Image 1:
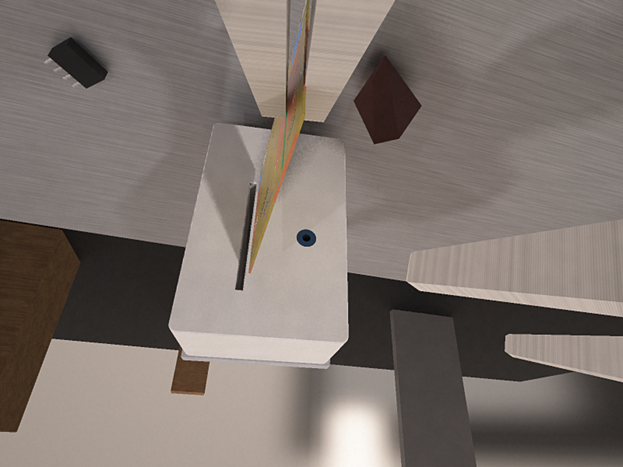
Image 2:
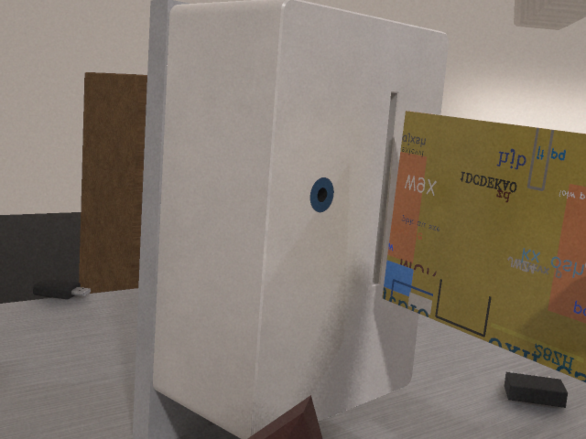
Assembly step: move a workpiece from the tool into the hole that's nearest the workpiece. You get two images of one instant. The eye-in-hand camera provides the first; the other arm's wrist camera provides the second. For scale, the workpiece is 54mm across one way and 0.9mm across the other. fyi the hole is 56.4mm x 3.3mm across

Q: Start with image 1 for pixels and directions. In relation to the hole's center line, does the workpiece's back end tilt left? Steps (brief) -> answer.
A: Tip at (255, 219)
50 mm back along its center line: (278, 141)
If it were straight, that would be at (259, 141)
The difference has a component of 19.2 px right
At about 2.97 px/mm, that's 19.2 / 2.97 = 6.5 mm
Its back end leans asin(6.5 / 50) = 7° that way, so its tip points left
Answer: no
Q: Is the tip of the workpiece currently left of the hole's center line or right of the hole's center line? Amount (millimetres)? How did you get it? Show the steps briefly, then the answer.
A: Tip at (255, 219), hole at (246, 231)
Gap along the axis ≈ 6.1 mm
Pushed straight in, it lands at (255, 226)
Its miss has a component of 8.5 px right
Scale that way ≈ 2.19 px/mm
Offset = 8.5 / 2.19 = 3.9 mm
Answer: right, 3.9 mm
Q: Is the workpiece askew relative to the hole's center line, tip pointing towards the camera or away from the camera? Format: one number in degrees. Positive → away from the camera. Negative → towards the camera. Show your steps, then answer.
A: Tip at (255, 219)
50 mm back along its center line: (278, 141)
If it were straight, that would be at (259, 141)
The difference has a component of 2.6 px away from the camera
At about 2.22 px/mm, that's 2.6 / 2.22 = 1.2 mm
Its back end leans asin(1.2 / 50) = 1° that way, so its tip points towards the camera
Answer: -1
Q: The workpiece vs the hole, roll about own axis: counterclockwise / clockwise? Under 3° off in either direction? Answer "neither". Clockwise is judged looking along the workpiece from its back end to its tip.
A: neither
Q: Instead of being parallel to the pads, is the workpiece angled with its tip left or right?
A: left
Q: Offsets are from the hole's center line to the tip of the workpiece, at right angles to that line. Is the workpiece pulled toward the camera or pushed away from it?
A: pushed
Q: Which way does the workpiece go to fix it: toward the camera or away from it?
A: Toward the camera, 3.2 mm.
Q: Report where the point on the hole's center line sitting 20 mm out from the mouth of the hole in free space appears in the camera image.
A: (246, 208)
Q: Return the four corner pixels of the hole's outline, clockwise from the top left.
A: (250, 182), (256, 183), (242, 289), (235, 289)
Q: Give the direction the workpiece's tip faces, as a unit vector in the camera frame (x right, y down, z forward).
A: [-0.28, 0.50, 0.82]
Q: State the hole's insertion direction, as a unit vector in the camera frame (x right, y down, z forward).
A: [-0.15, 0.49, 0.86]
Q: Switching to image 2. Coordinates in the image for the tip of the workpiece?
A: (394, 206)
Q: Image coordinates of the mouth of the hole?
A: (385, 190)
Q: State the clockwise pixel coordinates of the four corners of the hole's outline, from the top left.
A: (391, 92), (398, 93), (379, 283), (372, 285)
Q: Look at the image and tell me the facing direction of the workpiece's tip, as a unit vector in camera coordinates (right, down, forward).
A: [-0.62, -0.21, 0.76]
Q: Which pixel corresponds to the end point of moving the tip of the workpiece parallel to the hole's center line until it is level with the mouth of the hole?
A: (376, 203)
